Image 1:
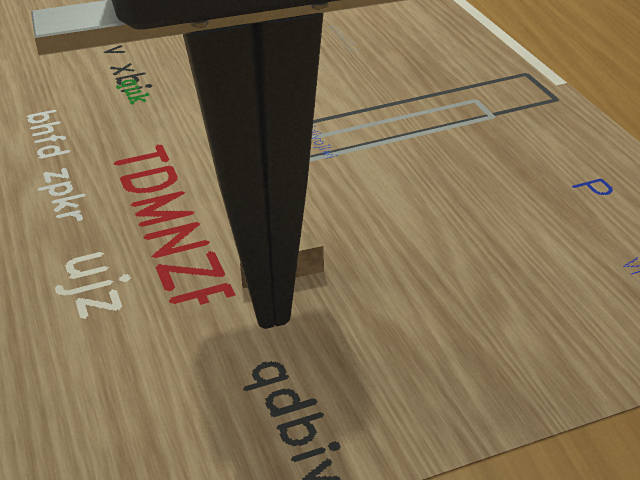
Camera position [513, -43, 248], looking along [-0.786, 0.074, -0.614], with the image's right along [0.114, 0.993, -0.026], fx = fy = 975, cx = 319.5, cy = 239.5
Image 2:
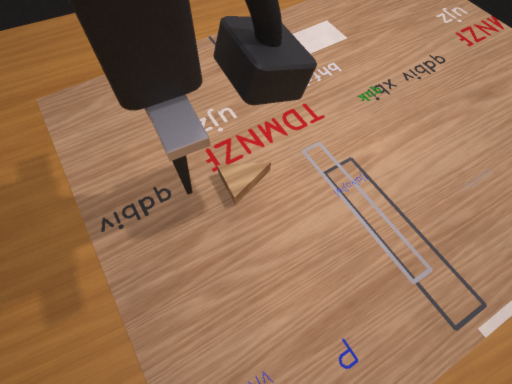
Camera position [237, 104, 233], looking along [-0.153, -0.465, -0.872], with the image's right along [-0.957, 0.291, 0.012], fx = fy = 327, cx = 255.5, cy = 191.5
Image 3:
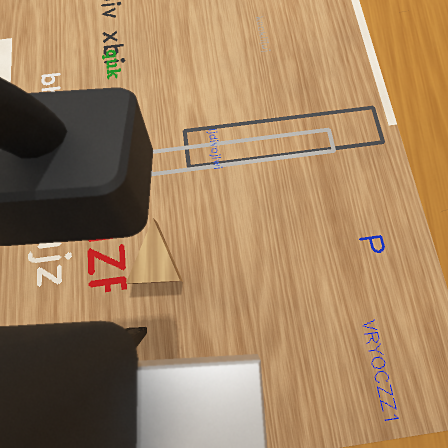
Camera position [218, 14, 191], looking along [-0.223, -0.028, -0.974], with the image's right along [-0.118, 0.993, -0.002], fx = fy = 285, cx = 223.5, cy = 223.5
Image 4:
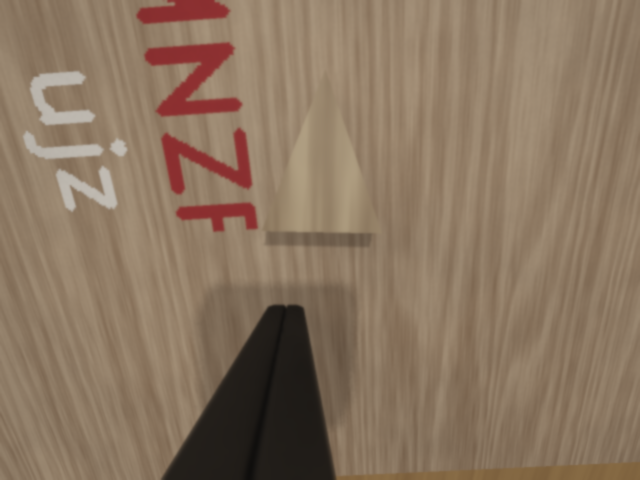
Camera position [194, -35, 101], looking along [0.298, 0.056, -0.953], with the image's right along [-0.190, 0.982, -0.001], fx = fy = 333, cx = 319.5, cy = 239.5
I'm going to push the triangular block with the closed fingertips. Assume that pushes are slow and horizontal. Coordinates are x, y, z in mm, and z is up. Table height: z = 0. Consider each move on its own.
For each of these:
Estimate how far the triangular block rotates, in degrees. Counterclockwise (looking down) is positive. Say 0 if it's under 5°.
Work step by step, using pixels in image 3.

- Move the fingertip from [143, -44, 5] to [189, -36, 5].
Center of mass: [155, 261]
Path: [155, 169] to [155, 236]
The line of the push goes through the center of mass.
That leaves almost no lever to turn it.
Answer: 0

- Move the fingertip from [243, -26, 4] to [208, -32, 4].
Center of mass: [155, 261]
Path: [155, 323] to [155, 265]
The line of the push goes through the center of mass.
That leaves almost no lever to turn it.
Answer: 0

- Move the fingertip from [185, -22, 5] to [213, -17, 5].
Center of mass: [155, 261]
Path: [176, 231] to [177, 276]
Looking along the push, its line passes 14 mm left of the center of mass.
Pushing on the left turns it clockwise.
Answer: -15

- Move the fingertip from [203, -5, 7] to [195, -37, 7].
Center of mass: [155, 261]
Path: [197, 261] to [150, 244]
Looking along the push, its line passes 9 mm right of the center of mass.
Pushing on the right turns it counterclockwise.
Answer: 34

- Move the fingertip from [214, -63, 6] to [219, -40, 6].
Center of mass: [155, 261]
Path: [106, 267] to [140, 280]
Looking along the push, its line passes 14 mm right of the center of mass.
Pushing on the right turns it counterclockwise.
Answer: 27
